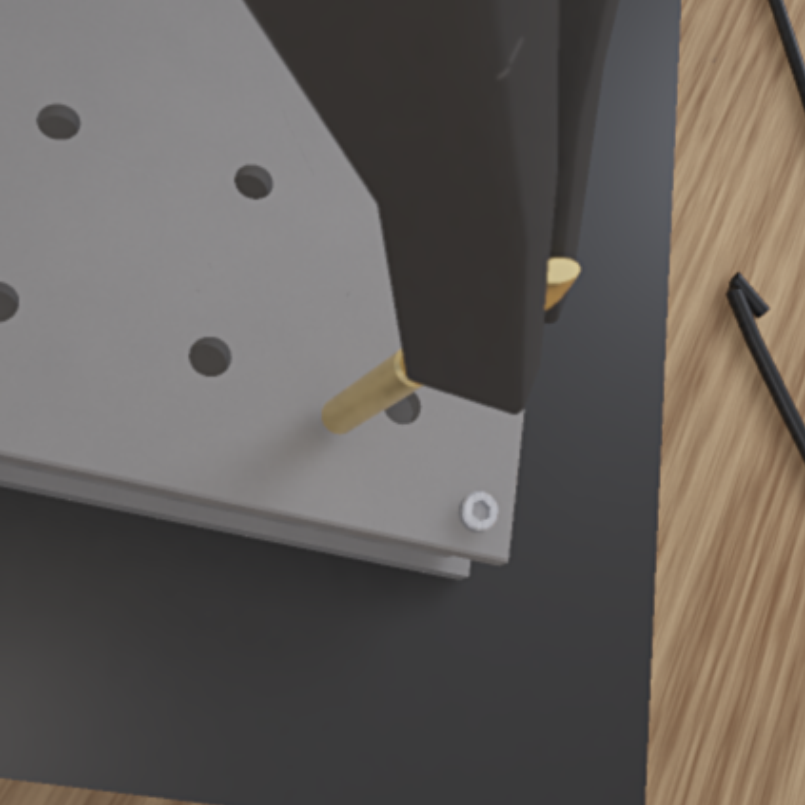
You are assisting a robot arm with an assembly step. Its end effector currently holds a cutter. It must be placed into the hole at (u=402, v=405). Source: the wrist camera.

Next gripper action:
Swing the cutter's tail end 3.5° left, pivoting on its leading end. Shift the cutter 9.3 mm right and 3.1 mm up in the image. Then guide it straight in.
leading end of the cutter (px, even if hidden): (337, 416)
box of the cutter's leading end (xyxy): [323, 402, 351, 431]
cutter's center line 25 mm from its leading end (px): (414, 365)
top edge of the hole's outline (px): (402, 385)
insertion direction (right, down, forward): [-0.40, 0.38, 0.83]
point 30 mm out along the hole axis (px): (490, 334)
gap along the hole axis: 1.4 mm
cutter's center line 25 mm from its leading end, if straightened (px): (401, 358)
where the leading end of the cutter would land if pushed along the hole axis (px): (334, 419)
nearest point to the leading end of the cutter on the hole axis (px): (405, 402)
